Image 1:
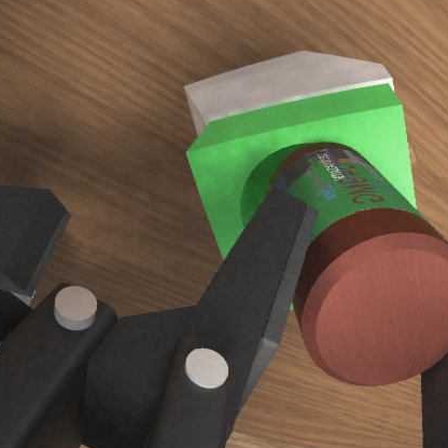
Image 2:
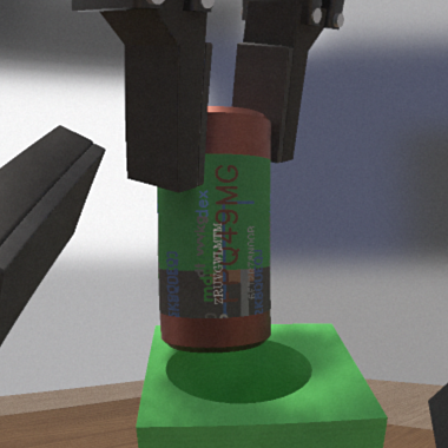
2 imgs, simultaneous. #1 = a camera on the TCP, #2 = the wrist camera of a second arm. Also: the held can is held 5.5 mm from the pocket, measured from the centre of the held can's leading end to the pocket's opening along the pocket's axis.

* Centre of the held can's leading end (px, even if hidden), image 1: [321, 195]
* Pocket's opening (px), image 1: [309, 210]
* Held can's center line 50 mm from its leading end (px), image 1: [372, 282]
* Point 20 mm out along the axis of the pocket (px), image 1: [308, 243]
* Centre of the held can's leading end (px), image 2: [216, 341]
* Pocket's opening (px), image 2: [238, 366]
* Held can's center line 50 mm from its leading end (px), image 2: [213, 165]
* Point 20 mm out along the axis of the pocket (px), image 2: [239, 299]
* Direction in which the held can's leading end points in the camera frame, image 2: [-0.01, 0.99, 0.15]
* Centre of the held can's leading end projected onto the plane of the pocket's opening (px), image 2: [216, 359]
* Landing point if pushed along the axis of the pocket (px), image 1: [321, 187]
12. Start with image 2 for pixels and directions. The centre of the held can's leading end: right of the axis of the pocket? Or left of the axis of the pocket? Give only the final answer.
Left
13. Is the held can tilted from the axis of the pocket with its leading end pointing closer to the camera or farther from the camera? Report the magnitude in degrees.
Closer, 12°
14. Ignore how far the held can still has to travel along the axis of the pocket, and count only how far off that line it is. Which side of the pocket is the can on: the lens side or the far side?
the far side
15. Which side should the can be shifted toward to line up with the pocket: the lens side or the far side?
the lens side
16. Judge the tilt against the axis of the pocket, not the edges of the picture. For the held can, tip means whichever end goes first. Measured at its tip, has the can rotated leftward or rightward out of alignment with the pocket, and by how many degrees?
Rightward, 2°
